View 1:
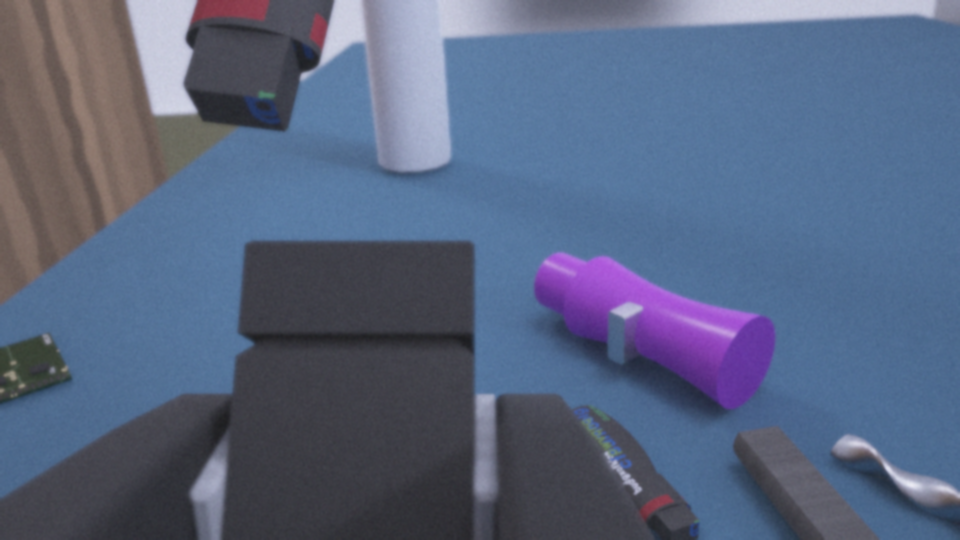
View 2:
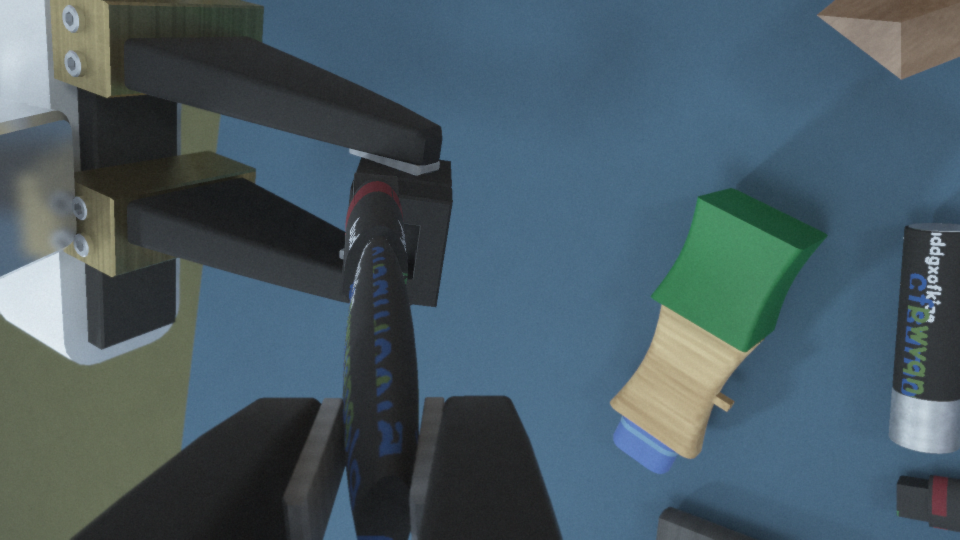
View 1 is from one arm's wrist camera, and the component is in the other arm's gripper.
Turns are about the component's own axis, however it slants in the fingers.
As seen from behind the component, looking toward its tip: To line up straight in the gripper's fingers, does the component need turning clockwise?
no
